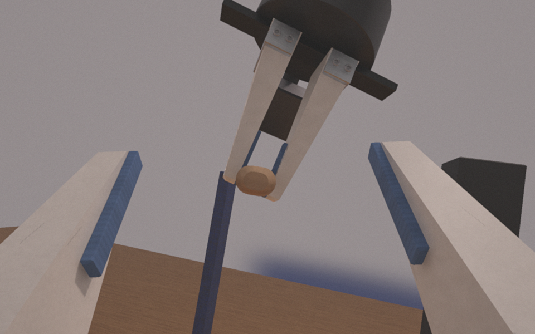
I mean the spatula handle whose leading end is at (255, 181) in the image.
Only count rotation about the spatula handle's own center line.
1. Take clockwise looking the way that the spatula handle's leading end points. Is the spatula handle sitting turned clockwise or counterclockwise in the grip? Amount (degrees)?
Clockwise, 15°
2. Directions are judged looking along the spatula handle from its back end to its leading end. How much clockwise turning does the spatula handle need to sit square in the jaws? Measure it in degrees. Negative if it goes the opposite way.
-15
